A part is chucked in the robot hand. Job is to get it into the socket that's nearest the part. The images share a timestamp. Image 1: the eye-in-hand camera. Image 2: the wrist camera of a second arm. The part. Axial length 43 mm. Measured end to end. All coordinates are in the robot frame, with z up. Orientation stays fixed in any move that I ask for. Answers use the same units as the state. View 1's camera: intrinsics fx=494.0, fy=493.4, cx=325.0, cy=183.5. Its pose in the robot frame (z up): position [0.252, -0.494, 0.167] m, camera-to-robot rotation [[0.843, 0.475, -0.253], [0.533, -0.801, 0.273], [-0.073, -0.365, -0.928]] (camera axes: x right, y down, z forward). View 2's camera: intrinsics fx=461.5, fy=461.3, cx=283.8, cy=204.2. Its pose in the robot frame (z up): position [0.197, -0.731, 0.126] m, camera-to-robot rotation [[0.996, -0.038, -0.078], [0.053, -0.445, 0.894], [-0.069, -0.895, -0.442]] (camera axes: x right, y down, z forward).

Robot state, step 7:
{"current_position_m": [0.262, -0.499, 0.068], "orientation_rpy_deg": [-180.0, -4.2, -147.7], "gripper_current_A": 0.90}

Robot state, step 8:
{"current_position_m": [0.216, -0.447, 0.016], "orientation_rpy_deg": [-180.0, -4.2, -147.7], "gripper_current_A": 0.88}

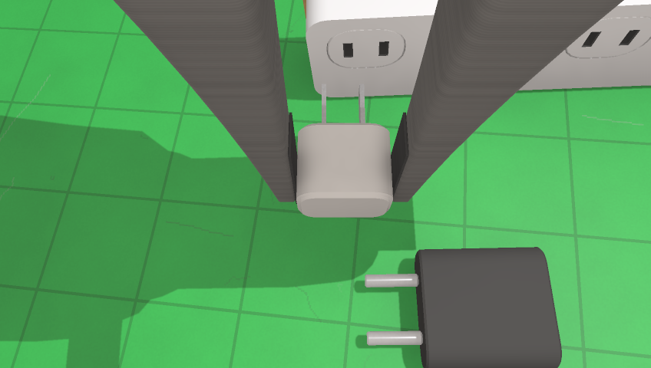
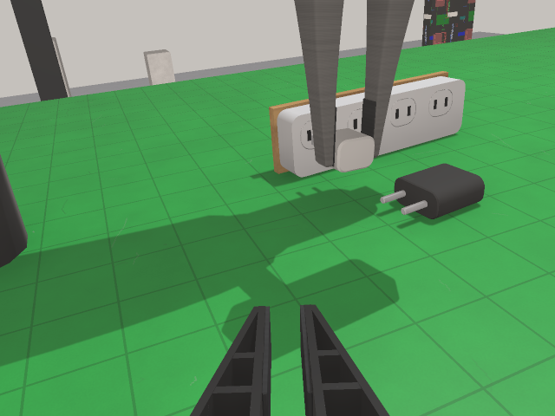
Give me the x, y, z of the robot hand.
[0.216, -0.447, 0.016]

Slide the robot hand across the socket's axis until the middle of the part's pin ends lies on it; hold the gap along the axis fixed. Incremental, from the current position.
[0.007, 0.005, -0.003]

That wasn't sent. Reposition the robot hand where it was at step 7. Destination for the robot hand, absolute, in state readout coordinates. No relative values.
[0.262, -0.499, 0.068]
